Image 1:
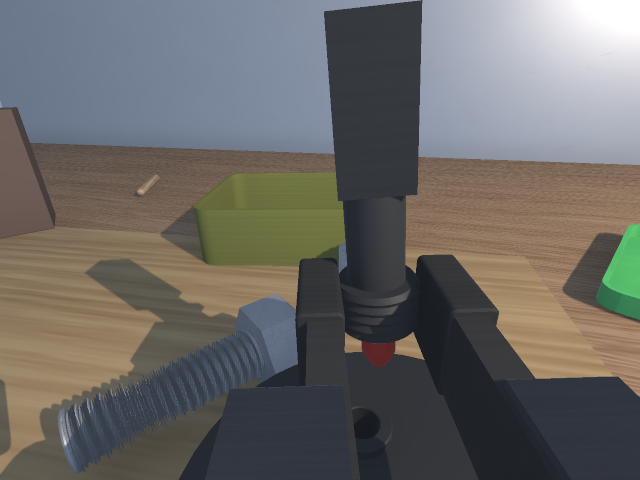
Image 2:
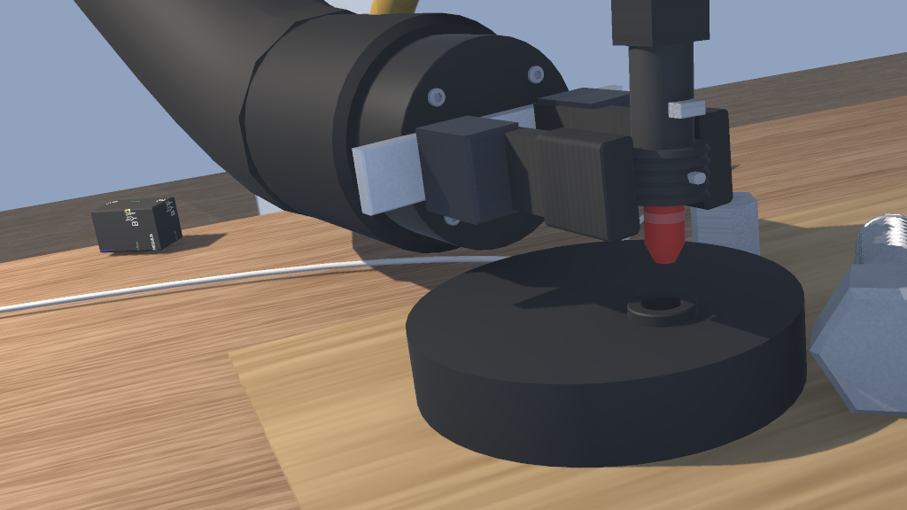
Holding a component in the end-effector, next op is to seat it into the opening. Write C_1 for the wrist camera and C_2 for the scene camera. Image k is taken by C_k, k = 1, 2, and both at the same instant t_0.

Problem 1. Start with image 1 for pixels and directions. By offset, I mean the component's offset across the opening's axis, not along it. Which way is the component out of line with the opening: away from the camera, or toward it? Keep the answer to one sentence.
It is out of line away from the camera.
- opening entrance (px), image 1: (361, 421)
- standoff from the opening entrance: 1.4 cm
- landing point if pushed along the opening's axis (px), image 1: (376, 396)
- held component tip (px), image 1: (378, 360)
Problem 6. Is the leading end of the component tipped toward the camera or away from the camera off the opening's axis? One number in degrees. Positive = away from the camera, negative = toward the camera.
+1
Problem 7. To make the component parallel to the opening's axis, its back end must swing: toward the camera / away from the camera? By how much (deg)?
away, 1°
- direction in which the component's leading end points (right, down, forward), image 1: [0.09, 0.91, 0.41]
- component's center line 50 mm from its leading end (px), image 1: (373, 192)
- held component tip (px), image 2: (665, 260)
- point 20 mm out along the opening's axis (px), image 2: (655, 226)
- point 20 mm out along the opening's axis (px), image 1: (363, 367)
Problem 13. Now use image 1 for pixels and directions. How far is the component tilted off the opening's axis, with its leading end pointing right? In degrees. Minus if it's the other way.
+4
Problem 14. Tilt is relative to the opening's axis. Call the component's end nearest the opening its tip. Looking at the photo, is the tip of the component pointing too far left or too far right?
It's pointing too far right.
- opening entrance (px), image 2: (661, 302)
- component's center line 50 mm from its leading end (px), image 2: (660, 46)
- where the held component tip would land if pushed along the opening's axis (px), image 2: (669, 316)
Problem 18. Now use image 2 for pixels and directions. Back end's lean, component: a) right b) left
a
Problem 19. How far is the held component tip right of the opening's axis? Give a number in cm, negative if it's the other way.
+0.2
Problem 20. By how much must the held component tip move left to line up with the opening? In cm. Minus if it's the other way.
+0.2
